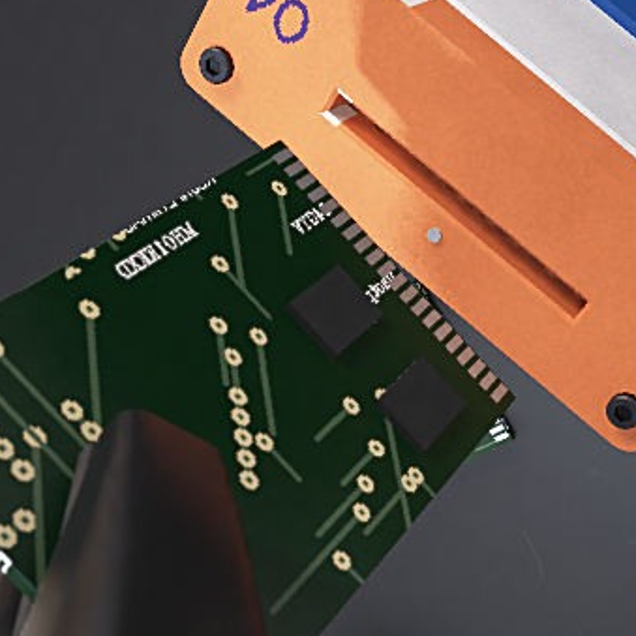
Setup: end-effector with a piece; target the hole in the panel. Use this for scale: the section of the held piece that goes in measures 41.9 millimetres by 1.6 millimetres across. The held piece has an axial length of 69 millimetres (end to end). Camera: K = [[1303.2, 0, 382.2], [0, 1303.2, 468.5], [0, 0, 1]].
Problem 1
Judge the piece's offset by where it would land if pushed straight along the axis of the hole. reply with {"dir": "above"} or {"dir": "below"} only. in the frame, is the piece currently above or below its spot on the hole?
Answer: {"dir": "below"}
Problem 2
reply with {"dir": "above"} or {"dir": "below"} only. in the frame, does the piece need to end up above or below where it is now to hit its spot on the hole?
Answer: {"dir": "above"}
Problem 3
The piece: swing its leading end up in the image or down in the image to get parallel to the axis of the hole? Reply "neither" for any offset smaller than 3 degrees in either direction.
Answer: down
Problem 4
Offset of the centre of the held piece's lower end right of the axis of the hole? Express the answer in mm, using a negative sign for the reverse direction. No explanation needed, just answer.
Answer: 0.9
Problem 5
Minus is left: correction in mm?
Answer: -0.9 mm
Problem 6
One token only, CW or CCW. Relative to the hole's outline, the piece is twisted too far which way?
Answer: CW
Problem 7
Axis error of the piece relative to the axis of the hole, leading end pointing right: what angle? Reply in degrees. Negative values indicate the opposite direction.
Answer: 1.6
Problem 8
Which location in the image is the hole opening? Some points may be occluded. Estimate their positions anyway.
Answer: [454, 206]
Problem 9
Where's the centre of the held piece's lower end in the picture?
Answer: [396, 272]
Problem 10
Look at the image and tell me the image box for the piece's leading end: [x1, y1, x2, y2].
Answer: [275, 139, 515, 402]
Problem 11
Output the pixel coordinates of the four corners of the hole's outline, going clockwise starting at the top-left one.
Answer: [337, 93], [586, 303], [572, 320], [325, 112]
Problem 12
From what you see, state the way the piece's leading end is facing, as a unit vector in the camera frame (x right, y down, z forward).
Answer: [0.44, -0.48, 0.75]
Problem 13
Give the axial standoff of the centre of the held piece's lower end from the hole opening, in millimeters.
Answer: 20.8 mm
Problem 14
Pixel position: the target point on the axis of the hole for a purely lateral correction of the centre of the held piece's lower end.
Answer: [389, 252]
